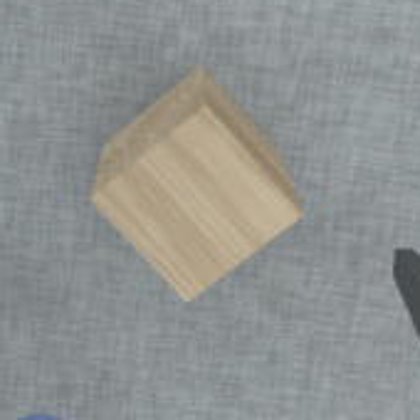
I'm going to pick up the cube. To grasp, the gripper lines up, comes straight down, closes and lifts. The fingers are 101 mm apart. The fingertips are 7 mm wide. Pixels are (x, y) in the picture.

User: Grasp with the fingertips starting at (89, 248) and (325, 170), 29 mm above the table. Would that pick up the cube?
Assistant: Yes
